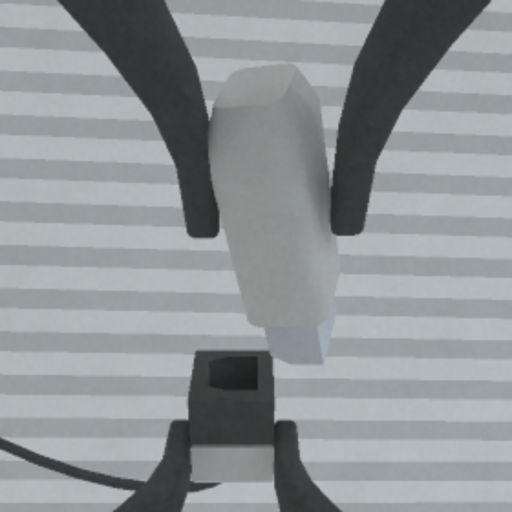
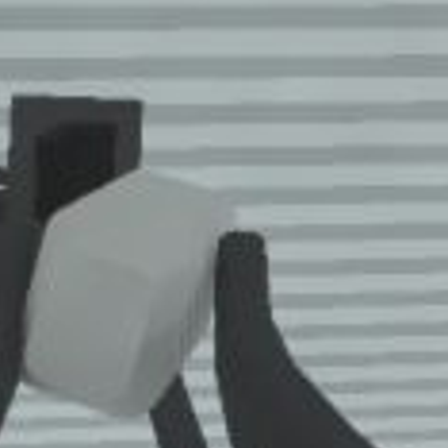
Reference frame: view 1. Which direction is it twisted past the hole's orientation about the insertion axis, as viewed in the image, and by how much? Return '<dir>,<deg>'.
clockwise,15

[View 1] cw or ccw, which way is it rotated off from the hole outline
cw

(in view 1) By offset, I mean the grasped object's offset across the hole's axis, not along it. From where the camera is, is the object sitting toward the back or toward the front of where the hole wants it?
front

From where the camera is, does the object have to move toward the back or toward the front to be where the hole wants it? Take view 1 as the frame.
back

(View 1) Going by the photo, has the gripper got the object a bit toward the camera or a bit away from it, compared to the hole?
A bit toward the camera, 9.8 mm.

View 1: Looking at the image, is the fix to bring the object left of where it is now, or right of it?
The fix is to bring it left.

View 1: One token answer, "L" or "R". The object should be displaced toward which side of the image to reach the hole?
L

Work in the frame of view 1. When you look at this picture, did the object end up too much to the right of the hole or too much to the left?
right

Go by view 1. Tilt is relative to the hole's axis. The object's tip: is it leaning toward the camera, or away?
away

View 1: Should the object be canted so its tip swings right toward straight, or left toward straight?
Left

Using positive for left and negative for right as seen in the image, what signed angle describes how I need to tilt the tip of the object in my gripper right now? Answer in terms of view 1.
11°

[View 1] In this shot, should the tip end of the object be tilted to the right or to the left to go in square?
It should be tilted to the left.
